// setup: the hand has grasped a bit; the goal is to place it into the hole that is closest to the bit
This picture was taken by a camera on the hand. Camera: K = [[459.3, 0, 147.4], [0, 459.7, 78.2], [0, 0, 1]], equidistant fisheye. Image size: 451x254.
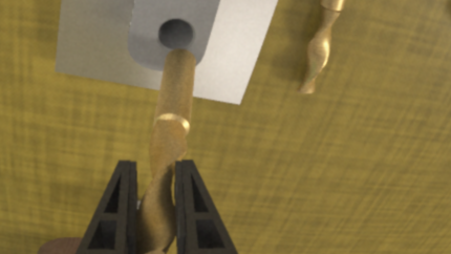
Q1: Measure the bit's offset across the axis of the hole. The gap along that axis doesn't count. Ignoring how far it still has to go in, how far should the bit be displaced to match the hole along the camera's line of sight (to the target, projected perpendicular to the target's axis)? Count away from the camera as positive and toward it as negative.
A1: -11 mm
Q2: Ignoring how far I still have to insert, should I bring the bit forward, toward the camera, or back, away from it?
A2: I should bring it forward.
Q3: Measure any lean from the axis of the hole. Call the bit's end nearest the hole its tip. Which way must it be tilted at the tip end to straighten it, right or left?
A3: left
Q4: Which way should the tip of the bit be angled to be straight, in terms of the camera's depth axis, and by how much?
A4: Away from the camera, 3°
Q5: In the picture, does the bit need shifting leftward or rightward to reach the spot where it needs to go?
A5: It needs shifting leftward.
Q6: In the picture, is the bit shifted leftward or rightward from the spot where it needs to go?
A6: It's shifted rightward.
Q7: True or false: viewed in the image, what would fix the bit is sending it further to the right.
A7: False
